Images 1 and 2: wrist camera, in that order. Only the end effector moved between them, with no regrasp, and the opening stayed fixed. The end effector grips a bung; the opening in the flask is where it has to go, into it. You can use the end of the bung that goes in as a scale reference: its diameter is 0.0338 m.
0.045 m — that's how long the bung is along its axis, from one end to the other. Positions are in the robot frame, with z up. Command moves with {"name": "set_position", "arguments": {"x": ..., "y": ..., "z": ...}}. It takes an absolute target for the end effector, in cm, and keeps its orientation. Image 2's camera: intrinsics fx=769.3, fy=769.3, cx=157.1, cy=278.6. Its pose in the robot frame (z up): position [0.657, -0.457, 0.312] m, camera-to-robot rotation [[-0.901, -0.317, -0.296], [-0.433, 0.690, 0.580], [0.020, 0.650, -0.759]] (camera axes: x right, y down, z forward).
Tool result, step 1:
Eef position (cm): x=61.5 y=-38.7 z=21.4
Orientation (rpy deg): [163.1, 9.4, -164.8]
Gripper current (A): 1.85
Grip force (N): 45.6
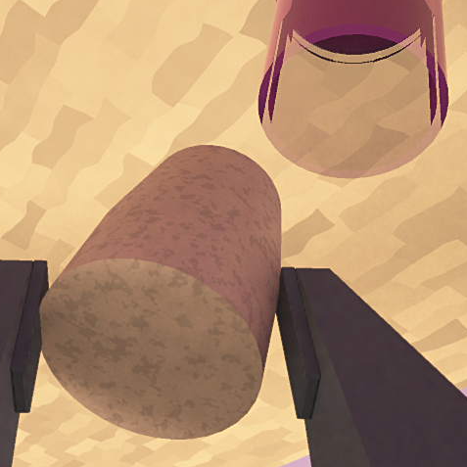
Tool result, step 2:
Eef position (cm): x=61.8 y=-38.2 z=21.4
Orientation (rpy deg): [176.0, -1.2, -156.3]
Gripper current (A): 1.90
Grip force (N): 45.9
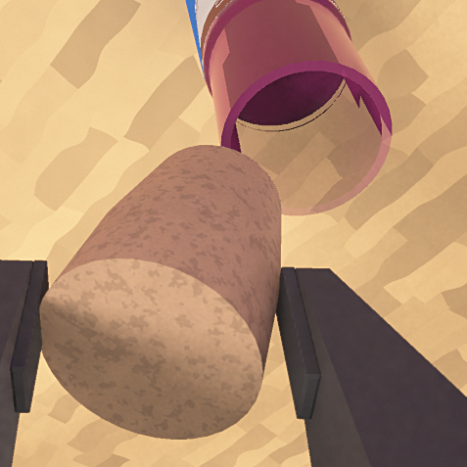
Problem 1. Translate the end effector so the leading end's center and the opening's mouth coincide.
{"name": "set_position", "arguments": {"x": 59.5, "y": -38.9, "z": 18.4}}
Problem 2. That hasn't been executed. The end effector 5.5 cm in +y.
{"name": "set_position", "arguments": {"x": 61.8, "y": -32.7, "z": 21.4}}
